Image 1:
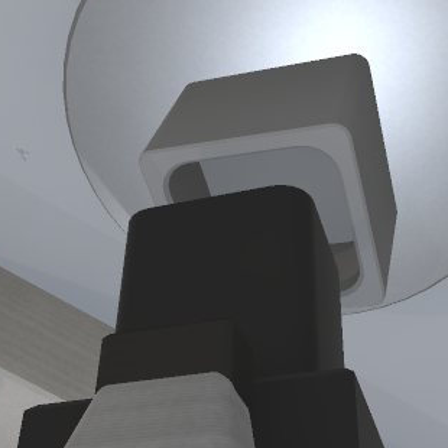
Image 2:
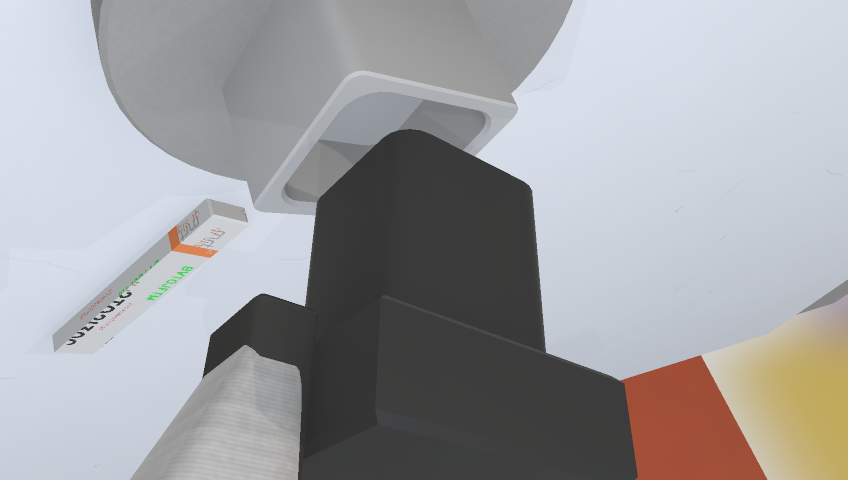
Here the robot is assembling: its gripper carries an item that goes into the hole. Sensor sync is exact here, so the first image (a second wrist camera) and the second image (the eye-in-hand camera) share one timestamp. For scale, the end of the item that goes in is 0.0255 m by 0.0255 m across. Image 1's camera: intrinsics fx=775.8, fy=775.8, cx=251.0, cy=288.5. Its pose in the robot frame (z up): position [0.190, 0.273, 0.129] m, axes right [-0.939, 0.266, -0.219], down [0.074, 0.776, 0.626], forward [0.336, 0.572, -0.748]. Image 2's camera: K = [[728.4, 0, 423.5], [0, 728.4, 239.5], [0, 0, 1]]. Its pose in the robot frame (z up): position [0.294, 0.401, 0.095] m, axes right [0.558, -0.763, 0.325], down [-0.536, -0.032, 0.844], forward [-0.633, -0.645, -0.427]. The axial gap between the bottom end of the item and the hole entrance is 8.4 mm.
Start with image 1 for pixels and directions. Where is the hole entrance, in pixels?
[264, 232]

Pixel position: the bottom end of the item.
[238, 253]

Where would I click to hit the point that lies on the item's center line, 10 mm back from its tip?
[236, 313]

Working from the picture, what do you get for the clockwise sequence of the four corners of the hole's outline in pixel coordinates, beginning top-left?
[158, 169], [330, 145], [364, 293], [210, 304]

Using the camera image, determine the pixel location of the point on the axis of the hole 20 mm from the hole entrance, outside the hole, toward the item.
[232, 320]

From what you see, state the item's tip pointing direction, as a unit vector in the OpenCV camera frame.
[0.01, -0.84, 0.55]

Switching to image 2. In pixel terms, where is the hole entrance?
[387, 160]

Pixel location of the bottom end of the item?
[423, 201]

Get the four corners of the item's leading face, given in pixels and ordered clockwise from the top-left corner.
[305, 210], [402, 119], [545, 192], [438, 264]

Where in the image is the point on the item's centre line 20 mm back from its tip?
[421, 322]

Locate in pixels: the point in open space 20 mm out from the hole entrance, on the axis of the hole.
[430, 273]

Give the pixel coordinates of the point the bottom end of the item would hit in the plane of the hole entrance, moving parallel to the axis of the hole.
[405, 156]

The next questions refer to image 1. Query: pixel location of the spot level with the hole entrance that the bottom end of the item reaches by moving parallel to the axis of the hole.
[251, 219]

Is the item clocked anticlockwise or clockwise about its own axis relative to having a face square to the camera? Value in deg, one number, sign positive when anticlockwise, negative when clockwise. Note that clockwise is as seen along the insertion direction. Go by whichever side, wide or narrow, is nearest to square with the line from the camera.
+18.1

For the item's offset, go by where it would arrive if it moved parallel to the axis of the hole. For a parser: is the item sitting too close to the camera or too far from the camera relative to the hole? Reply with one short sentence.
It is too close to the camera.

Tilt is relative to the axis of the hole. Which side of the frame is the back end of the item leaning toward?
Right

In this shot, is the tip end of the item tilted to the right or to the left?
It's tilted to the left.

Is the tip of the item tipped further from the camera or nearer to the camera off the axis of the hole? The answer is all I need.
nearer

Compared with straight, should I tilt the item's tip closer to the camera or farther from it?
Farther from the camera.

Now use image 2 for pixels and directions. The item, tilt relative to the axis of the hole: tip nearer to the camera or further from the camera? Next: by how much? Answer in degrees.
further, 9.9 degrees
